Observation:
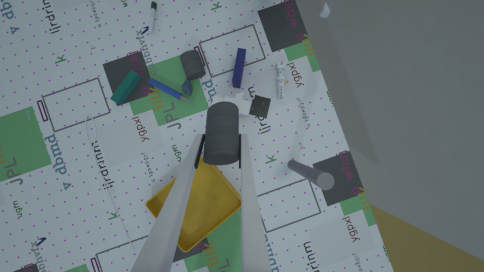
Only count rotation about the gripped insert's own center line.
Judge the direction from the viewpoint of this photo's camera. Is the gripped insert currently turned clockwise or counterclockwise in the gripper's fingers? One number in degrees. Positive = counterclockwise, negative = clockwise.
-24
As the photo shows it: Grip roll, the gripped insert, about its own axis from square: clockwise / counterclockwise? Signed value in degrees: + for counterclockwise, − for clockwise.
-24
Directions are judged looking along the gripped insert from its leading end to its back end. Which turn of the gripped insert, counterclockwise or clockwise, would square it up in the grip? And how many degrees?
24° clockwise
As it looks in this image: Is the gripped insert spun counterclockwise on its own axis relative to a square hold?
No
